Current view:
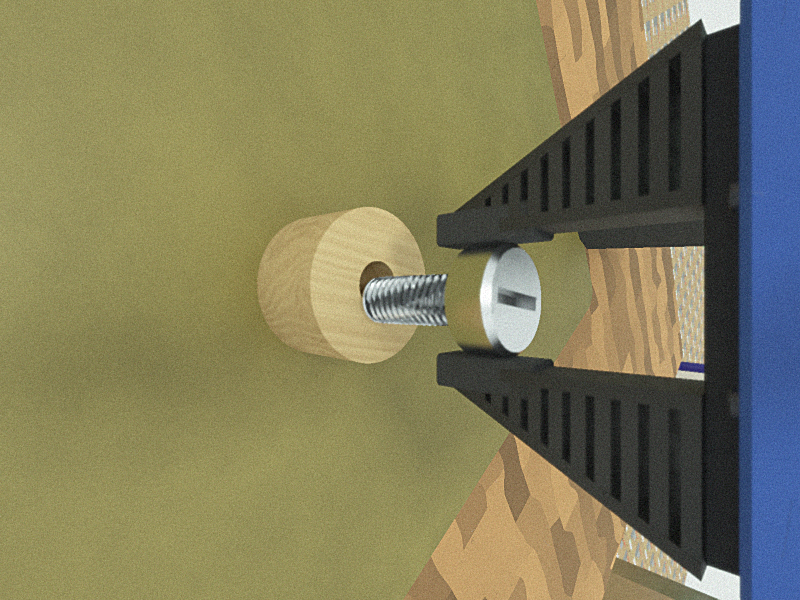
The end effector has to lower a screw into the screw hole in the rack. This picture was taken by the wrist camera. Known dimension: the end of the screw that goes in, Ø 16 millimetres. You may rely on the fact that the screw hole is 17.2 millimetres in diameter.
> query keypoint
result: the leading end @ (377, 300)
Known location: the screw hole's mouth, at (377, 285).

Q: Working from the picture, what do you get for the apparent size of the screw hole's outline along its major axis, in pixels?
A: 49

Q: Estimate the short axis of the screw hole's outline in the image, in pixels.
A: 36

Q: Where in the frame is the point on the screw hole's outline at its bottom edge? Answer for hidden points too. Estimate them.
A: (377, 310)

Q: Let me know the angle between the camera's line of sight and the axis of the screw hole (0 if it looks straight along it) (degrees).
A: 43

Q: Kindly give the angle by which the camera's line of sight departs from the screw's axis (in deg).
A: 44

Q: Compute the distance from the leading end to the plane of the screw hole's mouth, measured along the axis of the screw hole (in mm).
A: 1.3

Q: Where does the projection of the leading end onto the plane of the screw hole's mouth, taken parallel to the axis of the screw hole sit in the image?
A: (375, 299)

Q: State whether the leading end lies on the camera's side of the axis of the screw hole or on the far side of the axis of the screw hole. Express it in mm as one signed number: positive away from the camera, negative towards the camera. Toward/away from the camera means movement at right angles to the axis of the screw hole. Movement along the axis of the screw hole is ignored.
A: -1.0

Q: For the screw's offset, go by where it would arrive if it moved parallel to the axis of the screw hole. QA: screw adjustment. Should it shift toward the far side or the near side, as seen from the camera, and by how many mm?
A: Far side, 1.0 mm

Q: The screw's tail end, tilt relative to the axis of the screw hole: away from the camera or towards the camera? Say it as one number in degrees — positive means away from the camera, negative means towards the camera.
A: 1

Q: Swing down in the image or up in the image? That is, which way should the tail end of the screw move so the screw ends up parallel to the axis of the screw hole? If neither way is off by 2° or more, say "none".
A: none

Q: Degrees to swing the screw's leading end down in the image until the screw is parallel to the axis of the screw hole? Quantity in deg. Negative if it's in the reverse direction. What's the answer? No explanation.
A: -1
